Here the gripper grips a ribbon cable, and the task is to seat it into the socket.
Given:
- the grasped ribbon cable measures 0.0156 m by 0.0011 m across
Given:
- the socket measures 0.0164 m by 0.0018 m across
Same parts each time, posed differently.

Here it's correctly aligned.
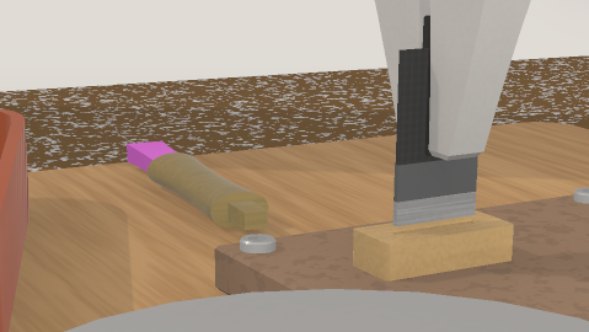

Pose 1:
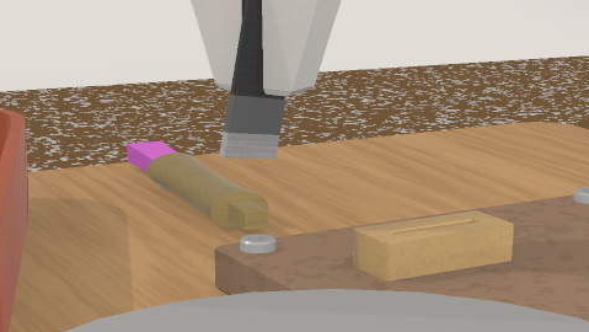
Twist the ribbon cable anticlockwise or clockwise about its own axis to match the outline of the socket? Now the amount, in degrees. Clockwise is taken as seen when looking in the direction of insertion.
28° clockwise
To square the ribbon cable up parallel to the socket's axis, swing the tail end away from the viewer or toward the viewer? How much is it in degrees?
7° toward
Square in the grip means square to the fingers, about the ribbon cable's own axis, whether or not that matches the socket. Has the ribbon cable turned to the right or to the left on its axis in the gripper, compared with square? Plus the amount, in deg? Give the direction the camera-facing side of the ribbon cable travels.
0°
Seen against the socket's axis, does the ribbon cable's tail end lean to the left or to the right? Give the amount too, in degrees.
9° right
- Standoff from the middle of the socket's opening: 10.2 mm

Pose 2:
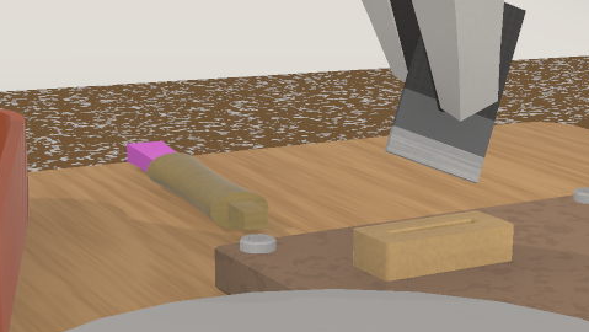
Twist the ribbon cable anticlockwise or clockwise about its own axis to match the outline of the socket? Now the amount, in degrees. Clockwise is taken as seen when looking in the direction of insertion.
15° anticlockwise
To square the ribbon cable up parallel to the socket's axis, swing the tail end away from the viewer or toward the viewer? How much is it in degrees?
24° toward
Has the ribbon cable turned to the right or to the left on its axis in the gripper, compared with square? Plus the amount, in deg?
22° left
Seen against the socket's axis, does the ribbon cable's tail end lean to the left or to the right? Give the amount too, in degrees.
13° right
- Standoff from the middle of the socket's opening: 12.7 mm

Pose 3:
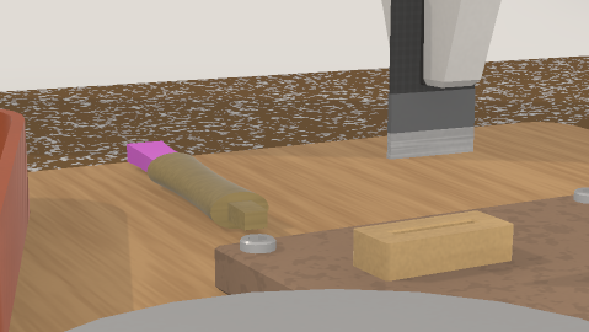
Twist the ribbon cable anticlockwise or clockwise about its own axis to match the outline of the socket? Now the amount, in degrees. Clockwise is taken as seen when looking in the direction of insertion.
1° anticlockwise
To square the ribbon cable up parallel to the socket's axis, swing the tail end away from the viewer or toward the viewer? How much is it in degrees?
3° toward
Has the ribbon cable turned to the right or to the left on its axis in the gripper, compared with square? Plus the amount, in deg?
0°
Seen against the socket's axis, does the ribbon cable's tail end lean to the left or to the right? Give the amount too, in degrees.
1° left
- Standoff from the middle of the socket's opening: 13.2 mm

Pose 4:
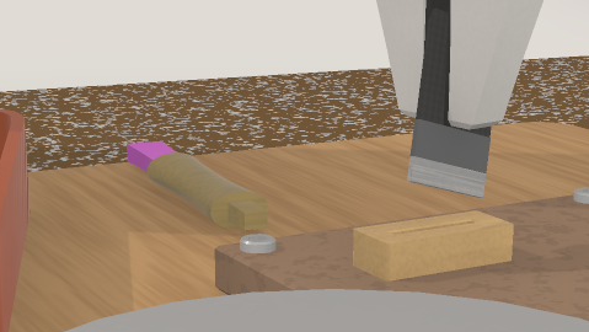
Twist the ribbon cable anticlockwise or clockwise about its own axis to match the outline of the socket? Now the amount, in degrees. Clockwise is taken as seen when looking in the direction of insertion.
4° clockwise
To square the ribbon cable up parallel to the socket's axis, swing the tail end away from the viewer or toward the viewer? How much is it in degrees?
21° toward
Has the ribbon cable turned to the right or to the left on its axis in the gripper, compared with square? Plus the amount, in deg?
6° left
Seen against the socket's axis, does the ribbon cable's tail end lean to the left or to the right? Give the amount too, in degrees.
5° right
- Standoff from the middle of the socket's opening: 6.3 mm

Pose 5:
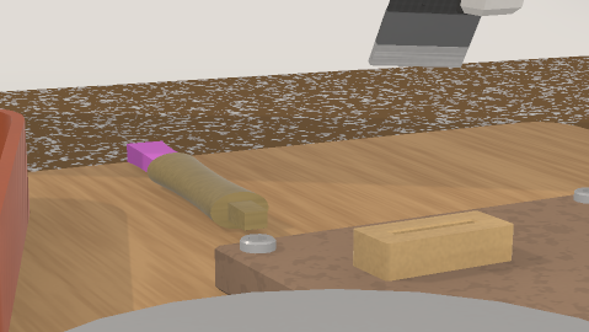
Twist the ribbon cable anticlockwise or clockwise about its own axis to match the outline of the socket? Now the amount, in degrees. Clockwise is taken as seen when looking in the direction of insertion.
11° anticlockwise
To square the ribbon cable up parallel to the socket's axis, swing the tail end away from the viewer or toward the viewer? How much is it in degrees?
27° away
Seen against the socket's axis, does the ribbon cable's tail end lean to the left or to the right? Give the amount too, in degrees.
16° right
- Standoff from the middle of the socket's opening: 26.8 mm

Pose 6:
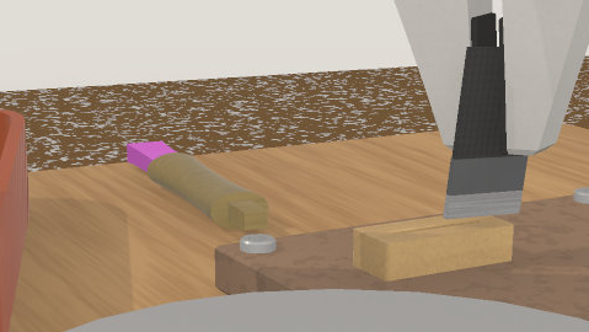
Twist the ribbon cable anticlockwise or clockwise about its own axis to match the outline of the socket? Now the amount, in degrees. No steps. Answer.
3° clockwise
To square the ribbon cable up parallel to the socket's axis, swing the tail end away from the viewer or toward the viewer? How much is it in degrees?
0°
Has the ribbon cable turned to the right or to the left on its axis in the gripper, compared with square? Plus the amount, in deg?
23° left
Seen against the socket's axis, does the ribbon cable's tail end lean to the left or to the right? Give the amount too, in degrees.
5° right
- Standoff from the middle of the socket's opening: 0.7 mm

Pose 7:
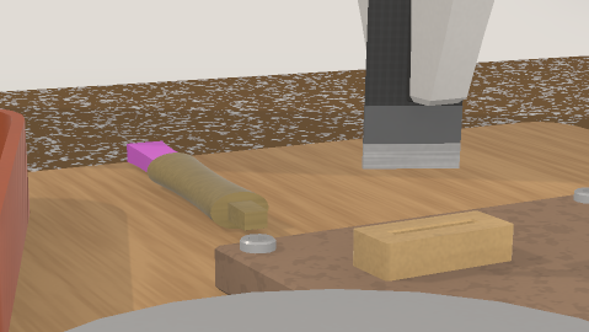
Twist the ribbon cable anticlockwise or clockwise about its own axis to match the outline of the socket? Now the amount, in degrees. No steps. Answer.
22° anticlockwise
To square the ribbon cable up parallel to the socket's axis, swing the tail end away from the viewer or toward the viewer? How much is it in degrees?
1° toward
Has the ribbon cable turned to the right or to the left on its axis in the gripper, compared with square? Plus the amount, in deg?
22° left
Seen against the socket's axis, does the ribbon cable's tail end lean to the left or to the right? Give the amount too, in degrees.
1° right
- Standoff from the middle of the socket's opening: 10.5 mm
